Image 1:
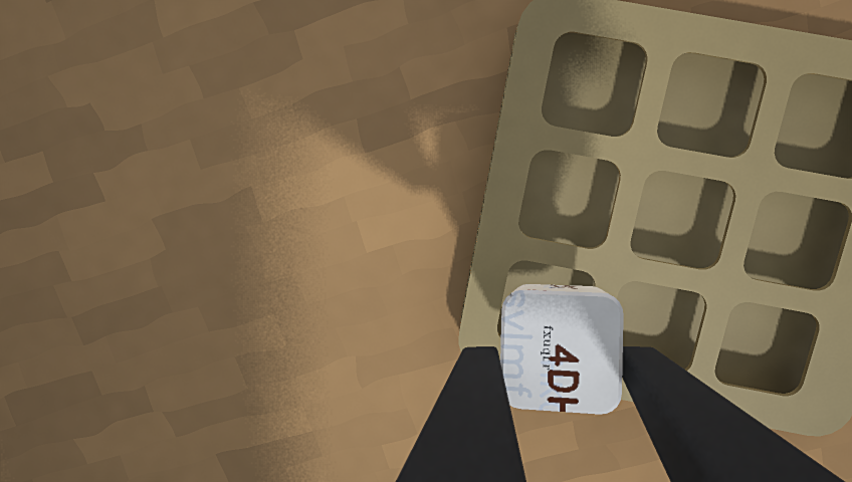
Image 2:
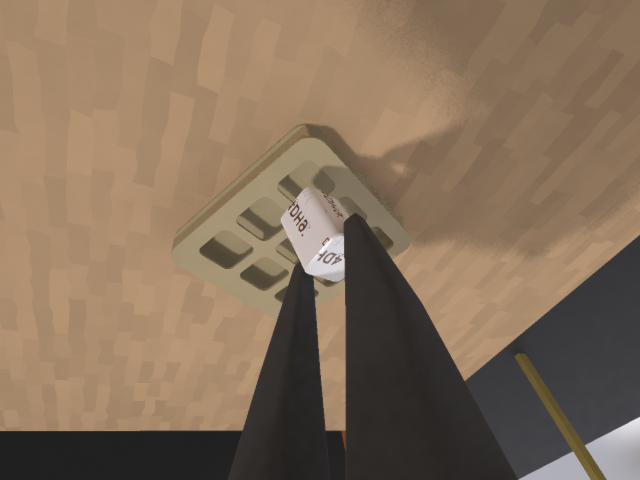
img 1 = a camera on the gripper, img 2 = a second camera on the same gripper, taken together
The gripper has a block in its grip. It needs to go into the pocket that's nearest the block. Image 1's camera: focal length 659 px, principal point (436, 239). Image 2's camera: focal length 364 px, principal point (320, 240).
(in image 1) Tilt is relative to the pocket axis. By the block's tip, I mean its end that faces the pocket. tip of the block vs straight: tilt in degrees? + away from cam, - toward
+13.2°

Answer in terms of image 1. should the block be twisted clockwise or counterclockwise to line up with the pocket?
clockwise

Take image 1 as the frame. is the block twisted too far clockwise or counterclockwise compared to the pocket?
counterclockwise

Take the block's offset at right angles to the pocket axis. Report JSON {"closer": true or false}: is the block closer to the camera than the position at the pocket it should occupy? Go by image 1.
{"closer": false}

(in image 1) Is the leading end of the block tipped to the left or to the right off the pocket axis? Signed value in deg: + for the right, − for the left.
1.6
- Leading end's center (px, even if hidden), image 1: (558, 332)
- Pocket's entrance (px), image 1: (545, 307)
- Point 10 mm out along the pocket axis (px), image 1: (549, 318)
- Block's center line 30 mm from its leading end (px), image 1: (560, 349)
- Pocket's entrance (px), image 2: (306, 186)
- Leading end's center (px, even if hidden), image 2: (309, 211)
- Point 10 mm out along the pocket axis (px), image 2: (309, 197)
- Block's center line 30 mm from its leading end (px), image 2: (335, 255)
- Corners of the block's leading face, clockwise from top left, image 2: (307, 185), (339, 201), (311, 234), (278, 220)
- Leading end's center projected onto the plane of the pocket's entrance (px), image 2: (304, 187)
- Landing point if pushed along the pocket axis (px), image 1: (550, 309)

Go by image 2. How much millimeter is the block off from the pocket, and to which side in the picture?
1.3 mm to the left

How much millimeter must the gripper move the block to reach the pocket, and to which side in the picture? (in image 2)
1.3 mm to the right
